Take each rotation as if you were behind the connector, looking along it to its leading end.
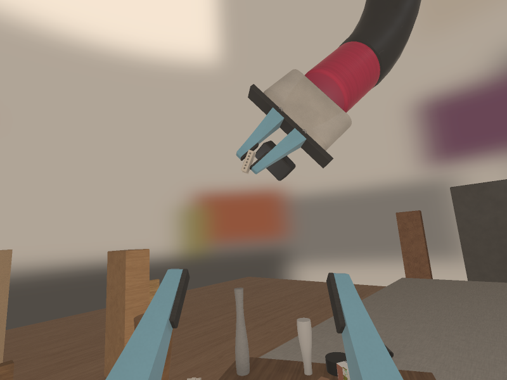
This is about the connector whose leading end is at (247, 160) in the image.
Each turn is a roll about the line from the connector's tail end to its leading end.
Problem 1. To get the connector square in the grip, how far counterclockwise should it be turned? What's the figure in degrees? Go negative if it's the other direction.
23
